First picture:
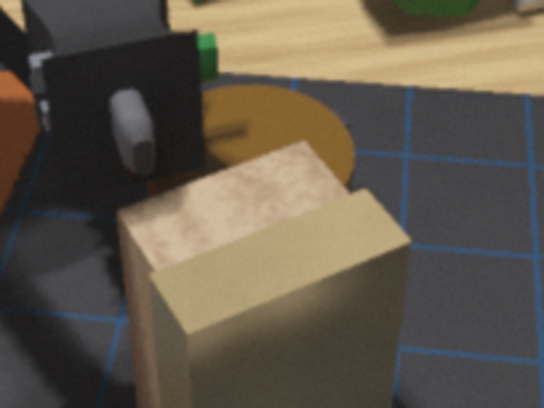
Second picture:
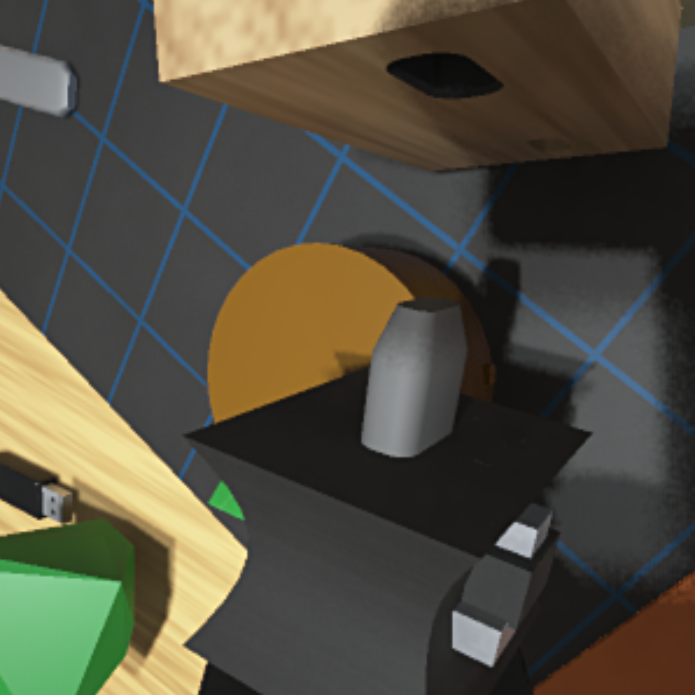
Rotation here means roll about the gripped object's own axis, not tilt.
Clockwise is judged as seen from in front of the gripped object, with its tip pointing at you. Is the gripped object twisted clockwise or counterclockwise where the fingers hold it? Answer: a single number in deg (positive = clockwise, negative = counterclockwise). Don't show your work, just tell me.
+32
